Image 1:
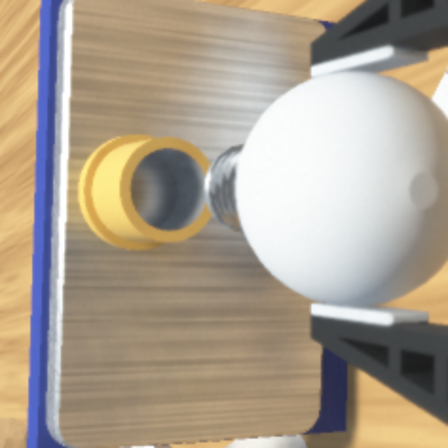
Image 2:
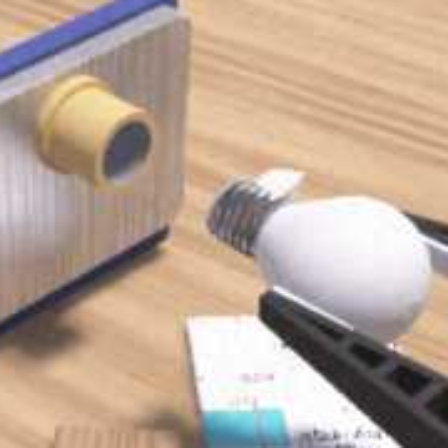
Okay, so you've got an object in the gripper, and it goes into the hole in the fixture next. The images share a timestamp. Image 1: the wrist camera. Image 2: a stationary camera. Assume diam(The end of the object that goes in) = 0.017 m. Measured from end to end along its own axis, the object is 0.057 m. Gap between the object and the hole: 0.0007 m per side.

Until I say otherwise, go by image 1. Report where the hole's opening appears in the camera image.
(169, 189)
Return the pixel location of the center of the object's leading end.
(242, 188)
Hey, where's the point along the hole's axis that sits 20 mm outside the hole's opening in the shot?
(207, 186)
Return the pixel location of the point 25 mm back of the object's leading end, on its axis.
(309, 189)
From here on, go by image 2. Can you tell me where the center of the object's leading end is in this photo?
(229, 207)
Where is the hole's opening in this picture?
(127, 153)
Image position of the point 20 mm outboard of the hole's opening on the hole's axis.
(182, 181)
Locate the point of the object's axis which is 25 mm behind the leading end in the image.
(304, 250)
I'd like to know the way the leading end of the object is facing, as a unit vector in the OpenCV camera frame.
[-0.62, -0.48, 0.62]
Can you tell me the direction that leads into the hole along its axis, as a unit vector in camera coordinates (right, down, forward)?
[-0.65, -0.47, 0.61]
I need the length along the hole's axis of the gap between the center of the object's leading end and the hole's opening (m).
0.0370
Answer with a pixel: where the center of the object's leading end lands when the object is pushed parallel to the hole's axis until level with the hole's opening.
(124, 152)
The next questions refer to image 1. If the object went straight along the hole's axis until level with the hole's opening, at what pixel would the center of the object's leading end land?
(166, 194)
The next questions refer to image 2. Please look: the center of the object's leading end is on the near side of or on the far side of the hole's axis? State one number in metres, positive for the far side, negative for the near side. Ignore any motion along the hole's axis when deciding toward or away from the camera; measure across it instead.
-0.0012
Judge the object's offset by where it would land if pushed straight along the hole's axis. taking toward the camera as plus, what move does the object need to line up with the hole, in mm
-1.2 mm
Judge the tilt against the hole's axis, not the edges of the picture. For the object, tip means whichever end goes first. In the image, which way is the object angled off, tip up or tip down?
Tip up
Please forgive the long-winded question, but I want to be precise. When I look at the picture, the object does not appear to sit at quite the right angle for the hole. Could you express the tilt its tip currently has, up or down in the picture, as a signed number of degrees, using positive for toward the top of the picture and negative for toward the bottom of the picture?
+2°
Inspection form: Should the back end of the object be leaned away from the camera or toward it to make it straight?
The back end should be leaned 2° away from the camera.
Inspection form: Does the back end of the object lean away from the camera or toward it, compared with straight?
The back end leans 2° toward the camera.
